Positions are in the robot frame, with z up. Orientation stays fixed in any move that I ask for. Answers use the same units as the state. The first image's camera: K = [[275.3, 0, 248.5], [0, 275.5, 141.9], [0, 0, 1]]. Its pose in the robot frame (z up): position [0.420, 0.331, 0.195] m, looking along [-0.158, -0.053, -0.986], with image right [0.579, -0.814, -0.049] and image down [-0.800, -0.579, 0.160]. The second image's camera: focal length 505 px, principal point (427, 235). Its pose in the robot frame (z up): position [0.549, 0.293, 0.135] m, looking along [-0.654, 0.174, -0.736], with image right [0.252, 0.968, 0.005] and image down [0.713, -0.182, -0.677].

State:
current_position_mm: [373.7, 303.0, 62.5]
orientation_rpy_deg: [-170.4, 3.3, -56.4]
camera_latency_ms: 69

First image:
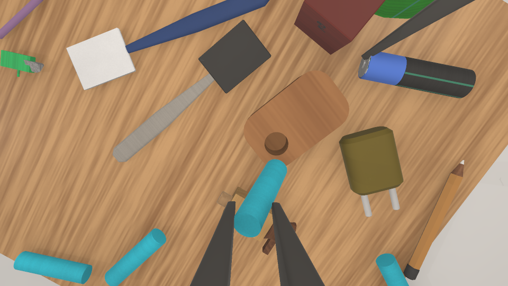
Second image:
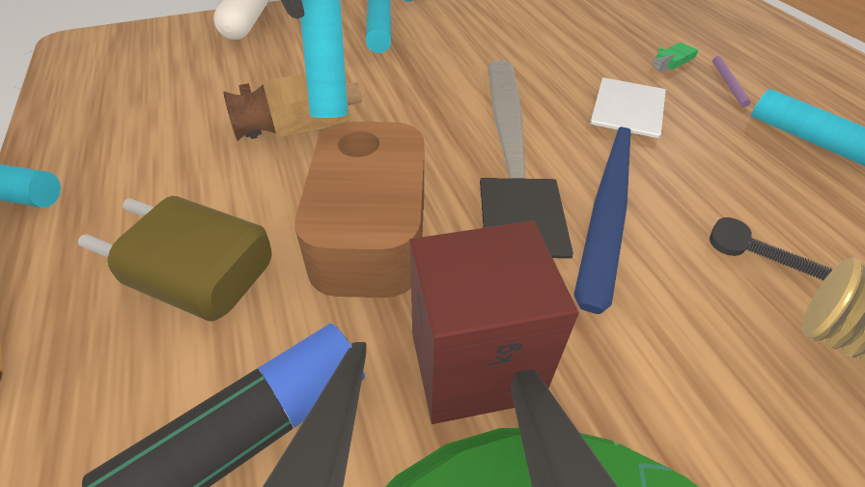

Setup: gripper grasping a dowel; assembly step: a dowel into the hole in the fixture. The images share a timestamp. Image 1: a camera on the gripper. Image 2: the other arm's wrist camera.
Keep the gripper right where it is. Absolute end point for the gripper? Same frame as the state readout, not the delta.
[373.7, 303.0, 62.5]
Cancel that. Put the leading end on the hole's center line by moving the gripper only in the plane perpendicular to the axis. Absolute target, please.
[385.7, 311.4, 62.5]
